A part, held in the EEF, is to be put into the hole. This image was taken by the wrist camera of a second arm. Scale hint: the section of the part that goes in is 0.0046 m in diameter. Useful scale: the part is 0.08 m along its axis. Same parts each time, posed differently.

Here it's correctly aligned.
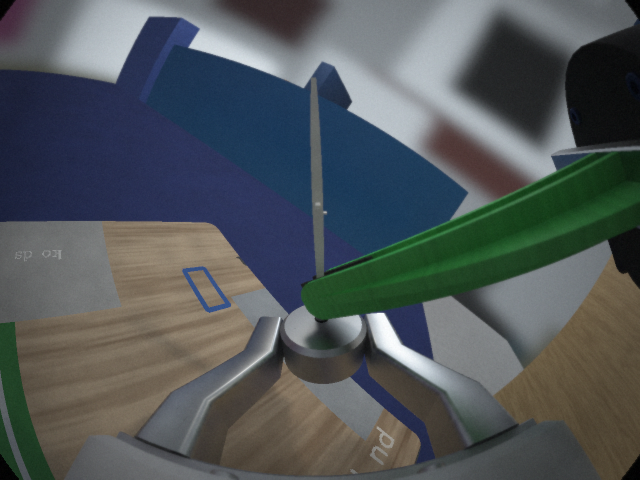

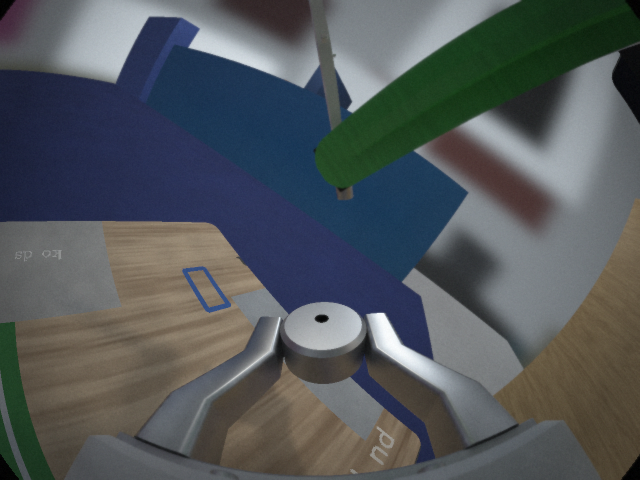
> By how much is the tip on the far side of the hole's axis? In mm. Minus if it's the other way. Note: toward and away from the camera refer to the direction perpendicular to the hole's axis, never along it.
-5.2
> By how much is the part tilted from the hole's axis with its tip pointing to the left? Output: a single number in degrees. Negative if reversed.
-6.3
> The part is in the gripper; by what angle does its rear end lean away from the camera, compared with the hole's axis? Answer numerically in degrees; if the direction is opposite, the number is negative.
-9.6
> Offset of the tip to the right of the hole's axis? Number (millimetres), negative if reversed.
8.0

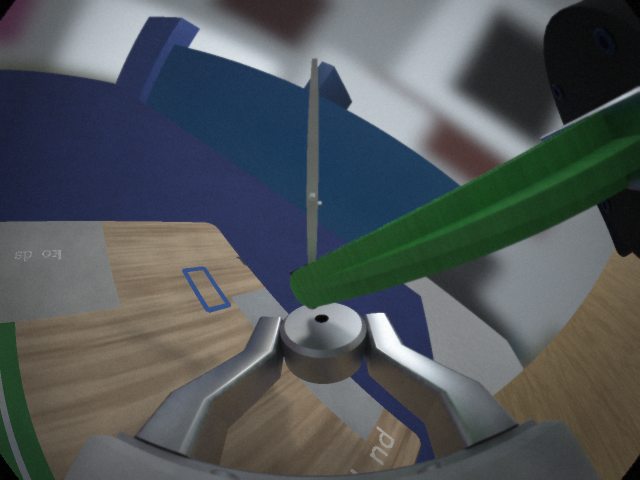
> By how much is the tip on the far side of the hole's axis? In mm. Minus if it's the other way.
2.3
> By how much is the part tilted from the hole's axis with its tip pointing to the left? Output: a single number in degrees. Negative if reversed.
2.6
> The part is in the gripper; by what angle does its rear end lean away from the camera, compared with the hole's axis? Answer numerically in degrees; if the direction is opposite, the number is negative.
-7.1
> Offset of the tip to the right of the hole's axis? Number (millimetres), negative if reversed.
-3.3

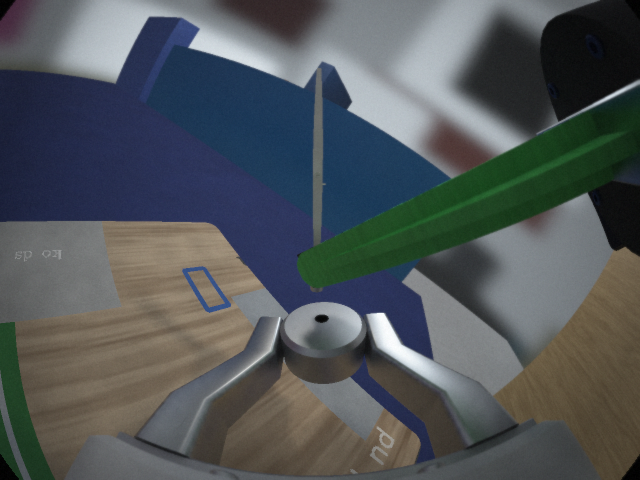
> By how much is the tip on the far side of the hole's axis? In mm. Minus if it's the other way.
6.8
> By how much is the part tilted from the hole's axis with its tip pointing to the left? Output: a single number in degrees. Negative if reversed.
2.5
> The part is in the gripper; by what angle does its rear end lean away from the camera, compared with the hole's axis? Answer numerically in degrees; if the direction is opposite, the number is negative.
3.6
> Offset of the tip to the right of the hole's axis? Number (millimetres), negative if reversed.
-1.4

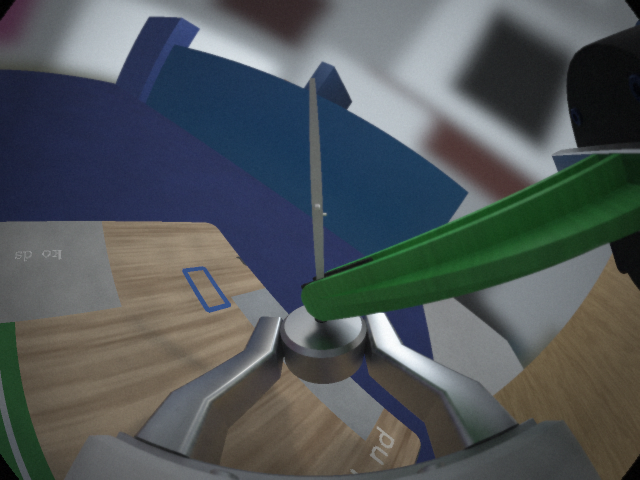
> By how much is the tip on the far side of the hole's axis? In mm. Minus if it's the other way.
-0.1
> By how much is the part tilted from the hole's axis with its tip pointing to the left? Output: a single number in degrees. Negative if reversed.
-0.3
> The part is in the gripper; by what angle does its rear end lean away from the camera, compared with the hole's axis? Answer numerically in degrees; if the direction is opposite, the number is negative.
-0.4
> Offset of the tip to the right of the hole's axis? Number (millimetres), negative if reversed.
0.1

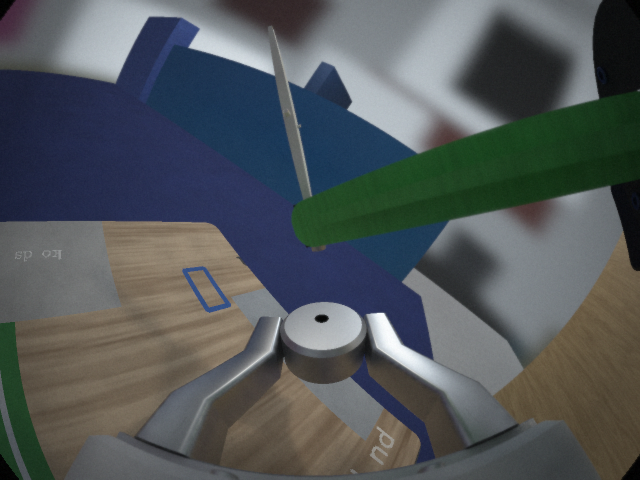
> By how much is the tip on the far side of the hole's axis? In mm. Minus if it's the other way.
-1.6
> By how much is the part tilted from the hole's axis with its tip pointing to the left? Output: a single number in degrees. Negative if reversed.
-10.4
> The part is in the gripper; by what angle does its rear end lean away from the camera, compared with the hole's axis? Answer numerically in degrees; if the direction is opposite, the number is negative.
7.5

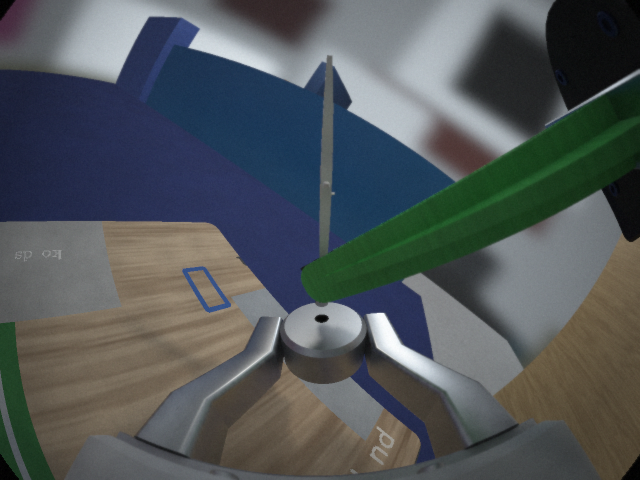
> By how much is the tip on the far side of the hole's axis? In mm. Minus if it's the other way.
0.0
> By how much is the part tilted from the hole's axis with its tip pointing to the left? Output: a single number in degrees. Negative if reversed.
3.3
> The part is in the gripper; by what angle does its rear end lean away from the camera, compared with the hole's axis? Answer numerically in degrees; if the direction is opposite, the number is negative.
-2.2
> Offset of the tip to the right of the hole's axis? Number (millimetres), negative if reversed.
0.1

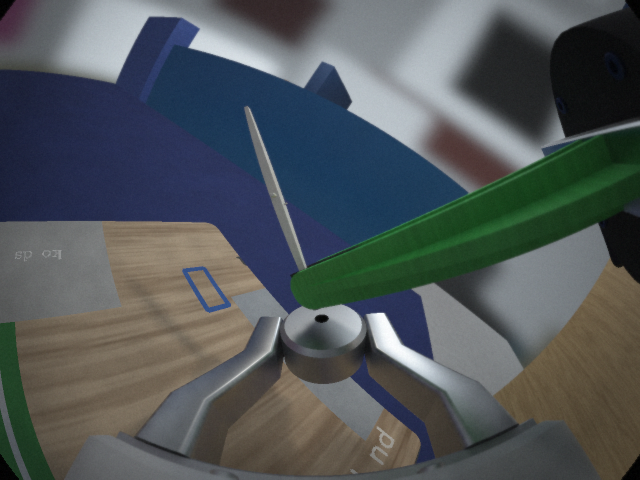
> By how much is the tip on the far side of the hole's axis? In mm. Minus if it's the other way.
0.7
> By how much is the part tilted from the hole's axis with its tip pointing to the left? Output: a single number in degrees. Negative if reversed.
-17.9
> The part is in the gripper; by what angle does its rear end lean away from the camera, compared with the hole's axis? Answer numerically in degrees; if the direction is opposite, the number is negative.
15.3
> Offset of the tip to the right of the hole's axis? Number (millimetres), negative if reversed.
-1.2
